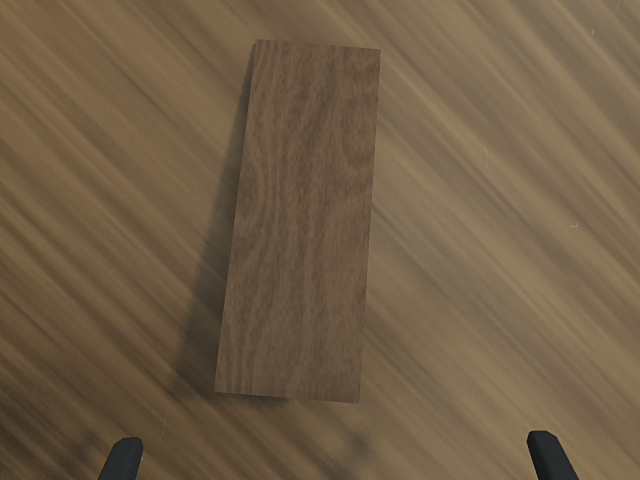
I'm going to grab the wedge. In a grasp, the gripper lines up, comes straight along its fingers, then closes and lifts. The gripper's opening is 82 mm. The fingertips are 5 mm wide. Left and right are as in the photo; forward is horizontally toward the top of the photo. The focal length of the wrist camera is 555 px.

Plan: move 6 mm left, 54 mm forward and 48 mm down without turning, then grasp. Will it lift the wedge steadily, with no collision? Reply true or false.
true
